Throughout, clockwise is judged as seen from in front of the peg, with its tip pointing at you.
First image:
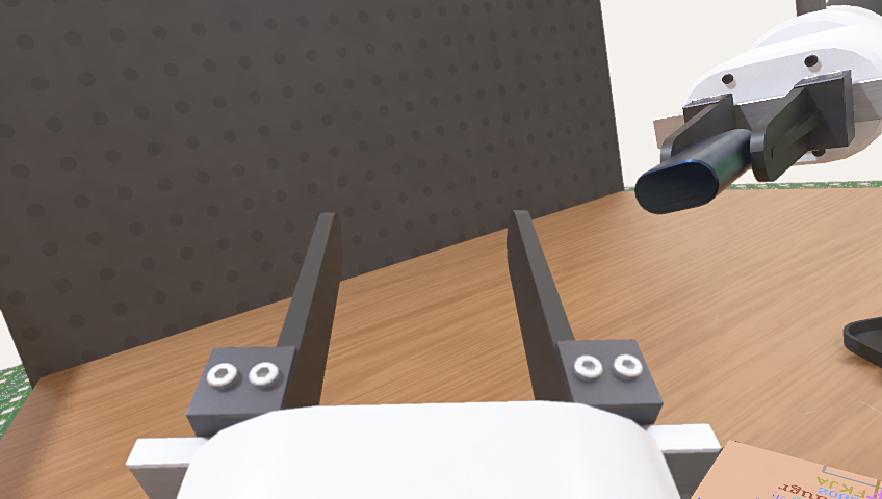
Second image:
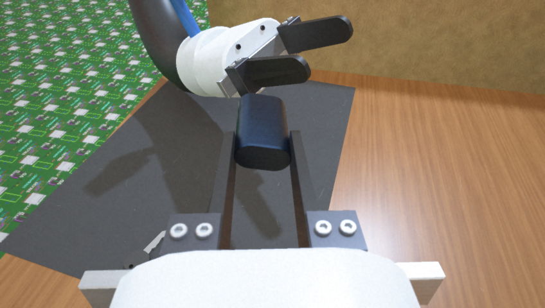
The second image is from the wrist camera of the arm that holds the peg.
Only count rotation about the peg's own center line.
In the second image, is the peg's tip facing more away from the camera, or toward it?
away
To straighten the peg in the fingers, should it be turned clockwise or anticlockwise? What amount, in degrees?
10.3° clockwise
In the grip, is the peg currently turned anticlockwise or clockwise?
anticlockwise
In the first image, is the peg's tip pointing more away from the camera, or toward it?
toward
